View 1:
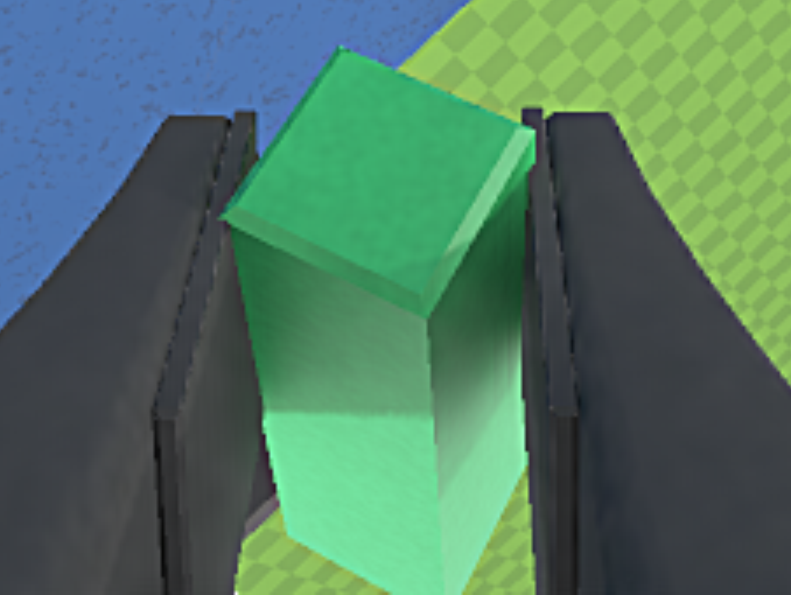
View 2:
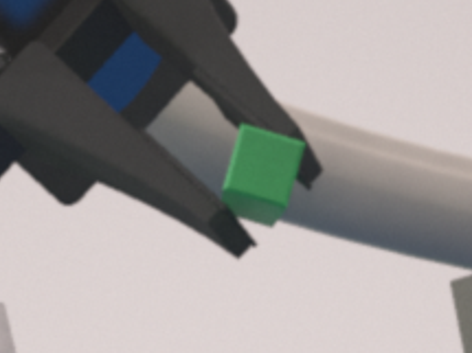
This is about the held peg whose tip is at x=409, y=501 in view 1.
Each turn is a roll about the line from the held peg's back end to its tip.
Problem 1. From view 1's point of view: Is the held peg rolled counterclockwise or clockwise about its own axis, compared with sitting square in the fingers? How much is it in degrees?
28° clockwise
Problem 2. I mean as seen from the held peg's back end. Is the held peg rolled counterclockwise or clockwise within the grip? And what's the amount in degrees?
28° clockwise
